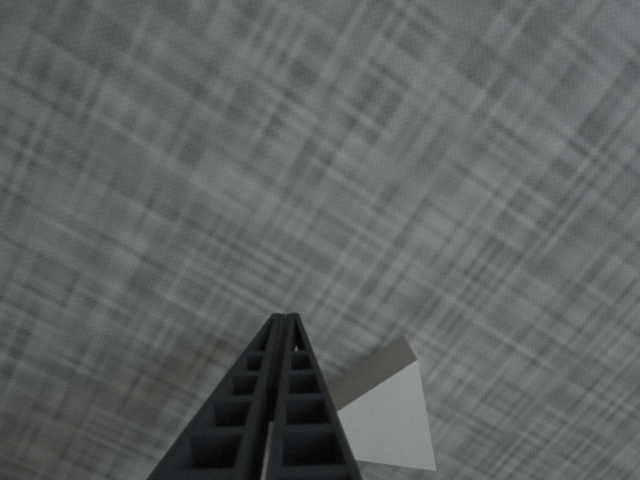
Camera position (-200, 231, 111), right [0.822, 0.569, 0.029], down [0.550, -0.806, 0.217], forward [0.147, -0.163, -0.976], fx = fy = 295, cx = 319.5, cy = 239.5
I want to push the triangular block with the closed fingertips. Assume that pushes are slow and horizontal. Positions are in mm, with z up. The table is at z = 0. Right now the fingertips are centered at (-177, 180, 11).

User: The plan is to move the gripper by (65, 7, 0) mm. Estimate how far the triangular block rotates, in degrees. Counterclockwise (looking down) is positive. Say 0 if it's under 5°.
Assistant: -48
